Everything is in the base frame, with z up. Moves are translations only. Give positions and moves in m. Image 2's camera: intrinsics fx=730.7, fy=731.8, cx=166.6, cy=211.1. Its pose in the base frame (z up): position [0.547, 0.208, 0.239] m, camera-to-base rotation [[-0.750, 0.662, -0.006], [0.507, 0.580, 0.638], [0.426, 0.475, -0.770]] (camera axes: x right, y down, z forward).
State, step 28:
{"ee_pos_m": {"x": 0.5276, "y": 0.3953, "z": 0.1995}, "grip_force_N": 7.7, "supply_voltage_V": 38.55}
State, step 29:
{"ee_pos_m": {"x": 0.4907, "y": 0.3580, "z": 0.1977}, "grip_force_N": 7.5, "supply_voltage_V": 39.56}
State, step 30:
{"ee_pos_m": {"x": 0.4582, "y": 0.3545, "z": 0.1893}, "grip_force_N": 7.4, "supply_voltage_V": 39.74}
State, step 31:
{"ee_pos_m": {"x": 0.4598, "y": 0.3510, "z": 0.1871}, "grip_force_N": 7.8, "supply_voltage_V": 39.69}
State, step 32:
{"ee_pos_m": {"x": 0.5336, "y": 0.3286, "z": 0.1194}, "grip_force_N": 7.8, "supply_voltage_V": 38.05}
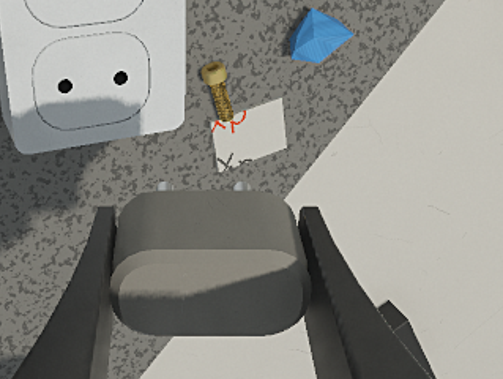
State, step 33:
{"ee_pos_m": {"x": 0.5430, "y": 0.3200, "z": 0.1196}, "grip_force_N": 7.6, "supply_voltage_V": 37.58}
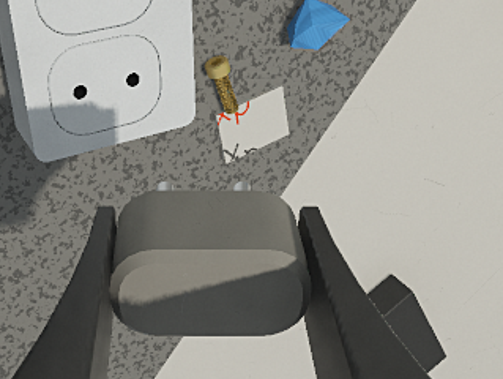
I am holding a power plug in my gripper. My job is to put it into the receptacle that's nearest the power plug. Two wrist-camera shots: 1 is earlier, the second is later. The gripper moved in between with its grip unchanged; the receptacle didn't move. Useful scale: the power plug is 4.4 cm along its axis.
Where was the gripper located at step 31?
{"x": 0.4598, "y": 0.3510, "z": 0.1871}
